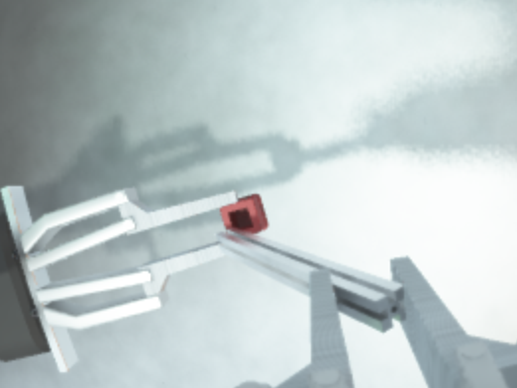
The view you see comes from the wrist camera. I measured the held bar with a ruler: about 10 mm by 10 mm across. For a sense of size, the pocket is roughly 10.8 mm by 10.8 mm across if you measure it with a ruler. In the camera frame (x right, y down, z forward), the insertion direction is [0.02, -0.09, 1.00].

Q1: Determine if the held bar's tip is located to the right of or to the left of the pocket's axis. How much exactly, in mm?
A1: 6 mm left
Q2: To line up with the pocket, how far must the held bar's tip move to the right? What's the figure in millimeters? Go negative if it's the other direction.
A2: 6
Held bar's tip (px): (227, 239)
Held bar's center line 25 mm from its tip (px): (246, 247)
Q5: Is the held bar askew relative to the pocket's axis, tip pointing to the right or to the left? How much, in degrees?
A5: 30° left
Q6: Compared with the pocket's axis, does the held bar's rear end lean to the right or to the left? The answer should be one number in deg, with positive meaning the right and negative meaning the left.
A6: 30
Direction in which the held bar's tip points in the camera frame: [-0.48, -0.09, 0.87]
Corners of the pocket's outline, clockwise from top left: (227, 212), (247, 206), (253, 227), (233, 232)
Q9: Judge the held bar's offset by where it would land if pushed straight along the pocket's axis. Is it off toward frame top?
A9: No
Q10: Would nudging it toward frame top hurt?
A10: No
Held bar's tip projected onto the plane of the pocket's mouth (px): (229, 238)
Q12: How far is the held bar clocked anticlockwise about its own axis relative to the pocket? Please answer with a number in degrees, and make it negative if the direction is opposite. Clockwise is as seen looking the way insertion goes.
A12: 2
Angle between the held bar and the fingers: 28°
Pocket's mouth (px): (240, 219)
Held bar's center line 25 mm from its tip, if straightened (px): (217, 247)
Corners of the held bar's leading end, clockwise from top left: (215, 233), (233, 226), (239, 244), (221, 252)
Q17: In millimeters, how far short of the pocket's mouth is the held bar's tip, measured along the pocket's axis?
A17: Can't tell exactly from nearly end-on: roughly 0 to 25 mm. A look from the side would settle it.
